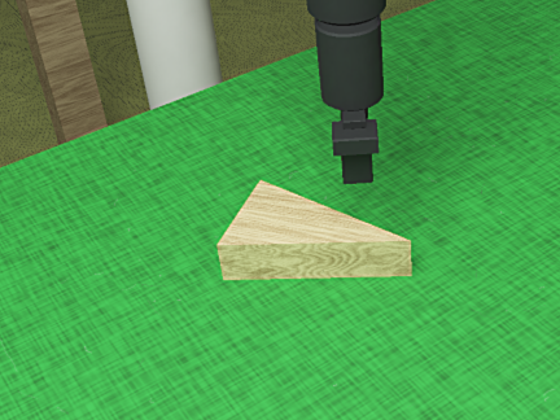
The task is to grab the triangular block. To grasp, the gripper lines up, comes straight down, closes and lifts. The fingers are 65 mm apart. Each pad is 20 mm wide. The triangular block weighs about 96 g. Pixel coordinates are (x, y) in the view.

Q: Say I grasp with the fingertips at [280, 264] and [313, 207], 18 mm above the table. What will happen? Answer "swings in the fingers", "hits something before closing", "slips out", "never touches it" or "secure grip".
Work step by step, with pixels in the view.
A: Way in: clear.
The fingers overlap it by 15 mm from their tips.
Width at the pads: 56 mm
Once gripped, the pads press on it about 15° from head-on.
Weight: about 96 g
Center of mass: [296, 238], 1 mm horizontally from the middle of where it's gripped
The pads can hold that.
Answer: secure grip
